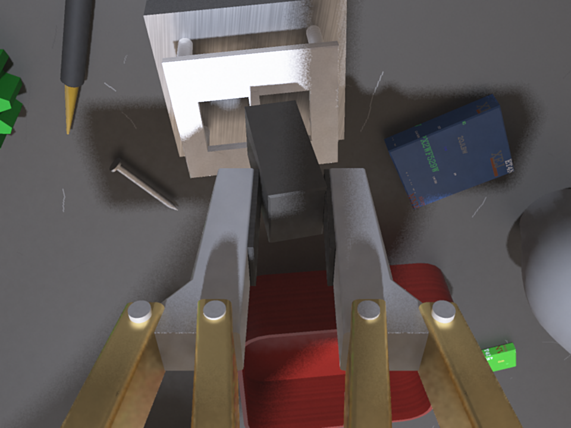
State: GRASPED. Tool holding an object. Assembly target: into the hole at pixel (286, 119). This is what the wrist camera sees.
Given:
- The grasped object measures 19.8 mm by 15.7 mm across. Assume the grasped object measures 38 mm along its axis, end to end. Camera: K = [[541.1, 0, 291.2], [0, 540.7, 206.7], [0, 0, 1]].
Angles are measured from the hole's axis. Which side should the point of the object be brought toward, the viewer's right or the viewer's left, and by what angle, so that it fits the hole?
The viewer's right, 6°

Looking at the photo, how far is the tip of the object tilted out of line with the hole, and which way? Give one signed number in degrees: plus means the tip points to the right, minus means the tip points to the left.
-6°

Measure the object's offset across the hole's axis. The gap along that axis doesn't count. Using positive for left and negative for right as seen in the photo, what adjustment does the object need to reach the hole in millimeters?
-5.7 mm

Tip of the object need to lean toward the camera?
No

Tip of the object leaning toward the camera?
Yes

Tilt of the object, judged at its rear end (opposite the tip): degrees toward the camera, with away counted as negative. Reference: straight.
-5°

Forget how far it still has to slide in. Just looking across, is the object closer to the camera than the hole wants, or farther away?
closer

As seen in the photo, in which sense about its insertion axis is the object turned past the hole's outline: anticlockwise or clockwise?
clockwise

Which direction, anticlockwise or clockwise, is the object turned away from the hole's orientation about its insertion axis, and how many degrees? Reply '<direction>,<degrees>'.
clockwise,3
